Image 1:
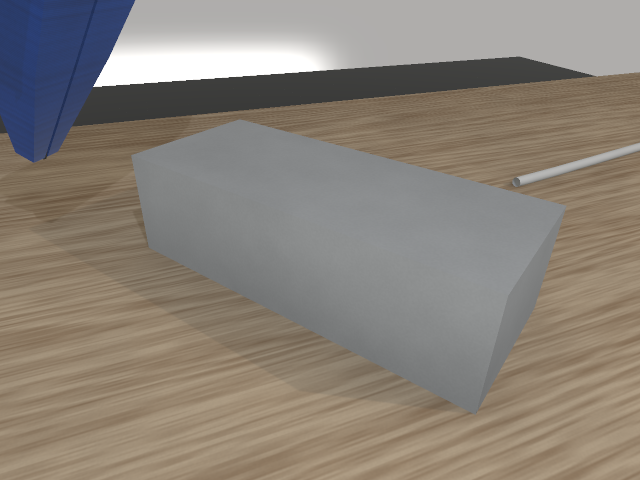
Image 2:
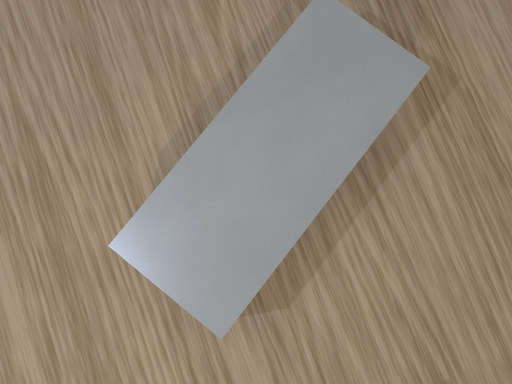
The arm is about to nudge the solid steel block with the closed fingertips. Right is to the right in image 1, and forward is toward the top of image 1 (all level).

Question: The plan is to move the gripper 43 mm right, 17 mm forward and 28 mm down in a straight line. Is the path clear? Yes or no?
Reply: No
